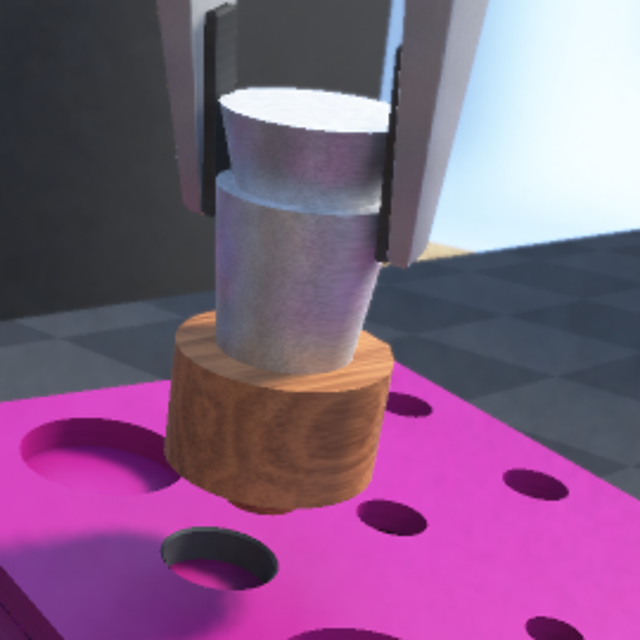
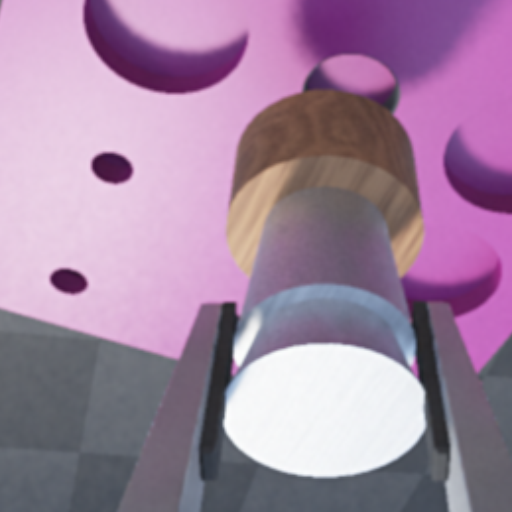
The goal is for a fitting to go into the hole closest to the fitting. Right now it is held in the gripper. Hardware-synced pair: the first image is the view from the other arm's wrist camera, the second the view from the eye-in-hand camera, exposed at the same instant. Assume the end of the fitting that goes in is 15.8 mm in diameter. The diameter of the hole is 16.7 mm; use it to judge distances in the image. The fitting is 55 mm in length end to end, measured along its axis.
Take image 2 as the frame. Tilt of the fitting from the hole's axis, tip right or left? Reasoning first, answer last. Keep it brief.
Tip at x=324, y=141
50 mm back along its center line: x=324, y=382
If it were straight, that would be at x=313, y=390
The difference has a component of 11.3 px right
At about 8.06 px/mm, that's 11.3 / 8.06 = 1.4 mm
Its tail end leans asin(1.4 / 50) = 2° that way, so its tip points left
Answer: left
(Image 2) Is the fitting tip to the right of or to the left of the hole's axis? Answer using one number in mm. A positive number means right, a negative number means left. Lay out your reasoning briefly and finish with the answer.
Tip at x=324, y=141, hole at x=350, y=95
Gap along the axis ≈ 11.8 mm
Pushed straight in, it lands at x=326, y=101
Its miss has a component of 23.9 px left
Scale that way ≈ 5.58 px/mm
Offset = 23.9 / 5.58 = 4.3 mm
Answer: -4.3
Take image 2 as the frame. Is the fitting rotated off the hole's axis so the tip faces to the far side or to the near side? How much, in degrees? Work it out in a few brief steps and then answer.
If it were straight, the fitting would be seen about 38° from end-on
It's seen about 36° from end-on
Its tail end leans 38 - 36 = 2° to the near side, so its tip points to the far side
Answer: far side, 2°
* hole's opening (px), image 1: x=219, y=557
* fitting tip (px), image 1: x=262, y=495
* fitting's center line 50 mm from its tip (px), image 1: x=313, y=146
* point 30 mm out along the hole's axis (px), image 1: x=252, y=372
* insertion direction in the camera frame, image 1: [-0.12, 0.88, 0.45]
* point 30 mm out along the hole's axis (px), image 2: x=349, y=209
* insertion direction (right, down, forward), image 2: [0.03, -0.59, 0.81]
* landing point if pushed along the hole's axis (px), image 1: x=248, y=564
